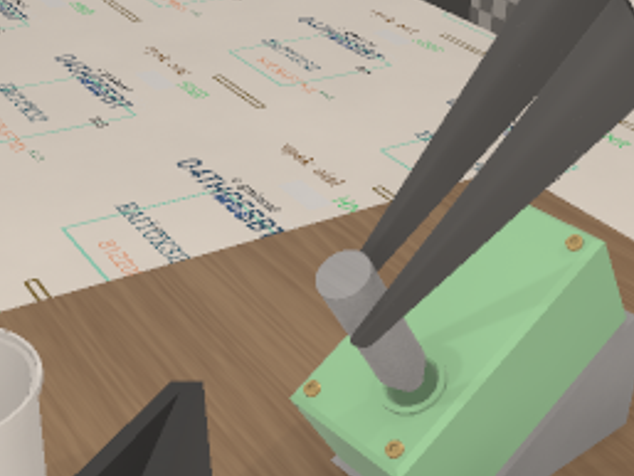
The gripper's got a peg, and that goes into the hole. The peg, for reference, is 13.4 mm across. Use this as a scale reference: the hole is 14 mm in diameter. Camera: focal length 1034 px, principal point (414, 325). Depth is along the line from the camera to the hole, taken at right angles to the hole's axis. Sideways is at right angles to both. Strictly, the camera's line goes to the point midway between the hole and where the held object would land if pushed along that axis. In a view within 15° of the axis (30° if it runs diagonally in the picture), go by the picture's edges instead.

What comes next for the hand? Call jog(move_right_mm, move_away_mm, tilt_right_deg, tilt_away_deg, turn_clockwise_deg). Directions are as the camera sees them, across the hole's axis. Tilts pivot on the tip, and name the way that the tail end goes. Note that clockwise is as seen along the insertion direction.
jog(0.0, 0.0, 0, 0, 0)
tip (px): (410, 380)
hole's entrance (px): (410, 380)
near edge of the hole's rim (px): (422, 399)
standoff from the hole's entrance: 0 mm
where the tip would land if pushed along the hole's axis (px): (410, 380)
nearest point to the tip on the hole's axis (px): (410, 380)
